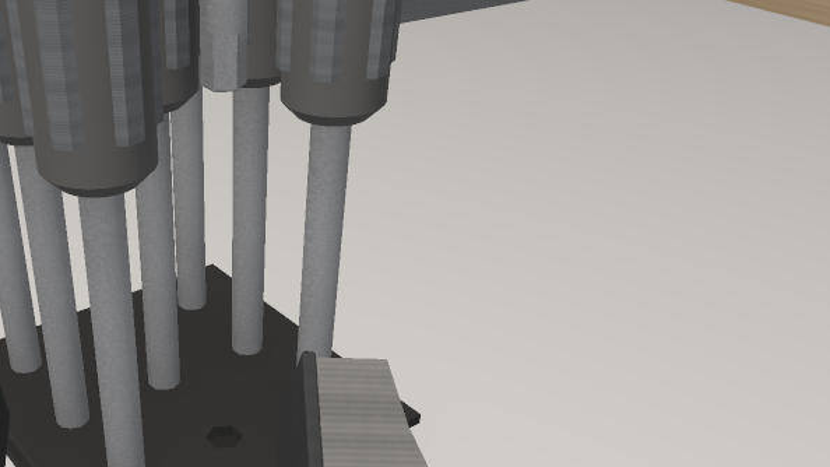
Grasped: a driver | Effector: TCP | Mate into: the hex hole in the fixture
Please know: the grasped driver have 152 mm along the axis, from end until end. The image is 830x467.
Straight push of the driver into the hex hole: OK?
Yes. It's lined up and straight, so guide it straight in.
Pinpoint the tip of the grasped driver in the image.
x=223, y=86
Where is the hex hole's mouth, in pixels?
x=224, y=436
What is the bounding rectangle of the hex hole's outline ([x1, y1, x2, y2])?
[206, 425, 242, 448]
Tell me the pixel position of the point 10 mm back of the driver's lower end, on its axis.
x=223, y=29
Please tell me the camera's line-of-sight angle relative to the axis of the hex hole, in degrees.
49°
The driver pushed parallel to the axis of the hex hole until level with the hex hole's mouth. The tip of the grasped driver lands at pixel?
x=224, y=436
